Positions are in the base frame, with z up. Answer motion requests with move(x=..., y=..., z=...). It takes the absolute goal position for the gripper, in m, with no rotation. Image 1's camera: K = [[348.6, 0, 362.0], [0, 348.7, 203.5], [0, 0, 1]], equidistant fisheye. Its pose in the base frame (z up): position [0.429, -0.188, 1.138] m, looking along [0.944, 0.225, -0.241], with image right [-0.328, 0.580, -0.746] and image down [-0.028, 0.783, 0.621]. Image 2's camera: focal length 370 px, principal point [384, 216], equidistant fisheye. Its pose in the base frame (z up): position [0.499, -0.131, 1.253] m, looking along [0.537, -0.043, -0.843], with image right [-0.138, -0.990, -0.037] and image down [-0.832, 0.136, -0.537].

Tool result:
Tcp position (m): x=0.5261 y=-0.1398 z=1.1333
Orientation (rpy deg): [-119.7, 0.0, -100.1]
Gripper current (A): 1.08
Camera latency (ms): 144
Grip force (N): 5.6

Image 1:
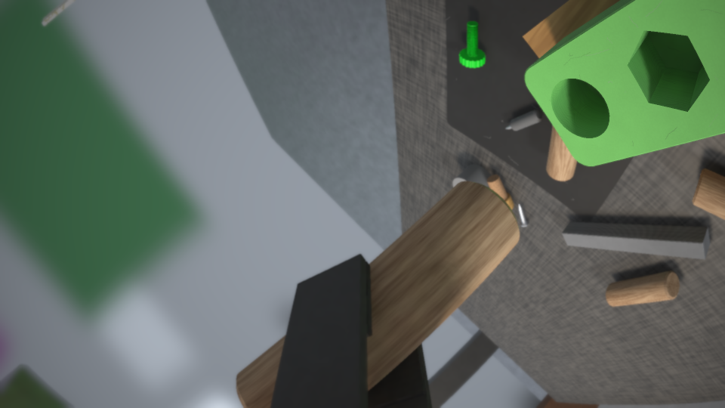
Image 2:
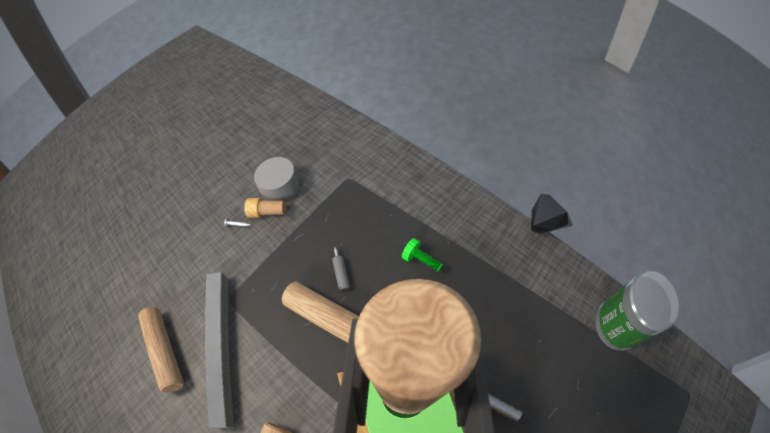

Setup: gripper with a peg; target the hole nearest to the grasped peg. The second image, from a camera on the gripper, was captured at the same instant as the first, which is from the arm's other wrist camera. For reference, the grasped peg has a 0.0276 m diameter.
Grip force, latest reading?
5.6 N
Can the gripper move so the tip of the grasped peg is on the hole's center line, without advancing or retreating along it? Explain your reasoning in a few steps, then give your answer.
Now at x=0.5261 y=-0.1398 z=1.1333
Move by x=0.0008 y=0.0003 z=0.0000
x: 0.5261 + 0.0008 = 0.5269
y: -0.1398 + 0.0003 = -0.1395
z: 1.1333 + 0.0000 = 1.1333
Answer: move(x=0.5269, y=-0.1395, z=1.1333)
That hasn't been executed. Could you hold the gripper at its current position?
move(x=0.5261, y=-0.1398, z=1.1333)
